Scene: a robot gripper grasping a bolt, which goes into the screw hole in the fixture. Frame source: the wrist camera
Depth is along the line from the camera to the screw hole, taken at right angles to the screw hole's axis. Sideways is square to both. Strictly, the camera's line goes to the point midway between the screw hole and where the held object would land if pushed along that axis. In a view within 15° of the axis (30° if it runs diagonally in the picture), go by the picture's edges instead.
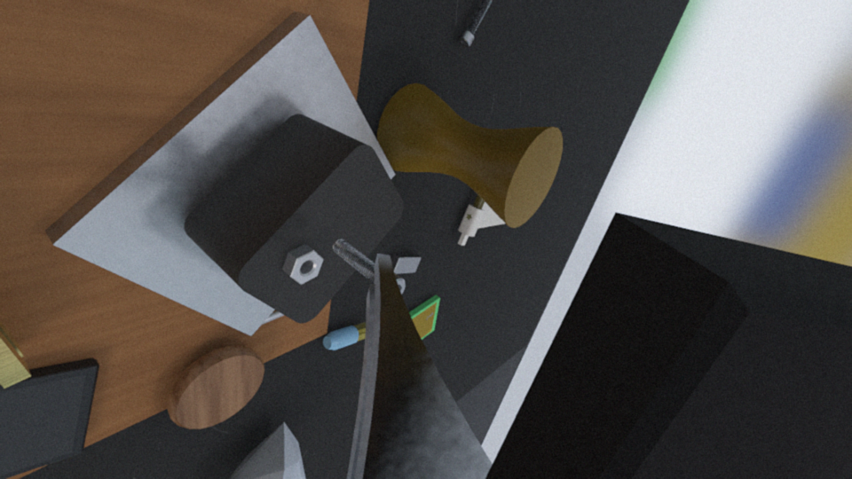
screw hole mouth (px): (307, 268)
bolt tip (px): (338, 245)
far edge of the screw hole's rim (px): (312, 271)
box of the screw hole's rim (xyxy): [301, 261, 314, 274]
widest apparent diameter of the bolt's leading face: 15 px
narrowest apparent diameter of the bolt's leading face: 10 px
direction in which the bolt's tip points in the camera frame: [-0.70, -0.46, 0.54]
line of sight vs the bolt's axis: 47°
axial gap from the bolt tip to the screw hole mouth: 11.2 mm
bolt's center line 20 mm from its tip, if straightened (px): (372, 269)
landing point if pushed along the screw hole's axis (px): (321, 233)
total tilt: 3°
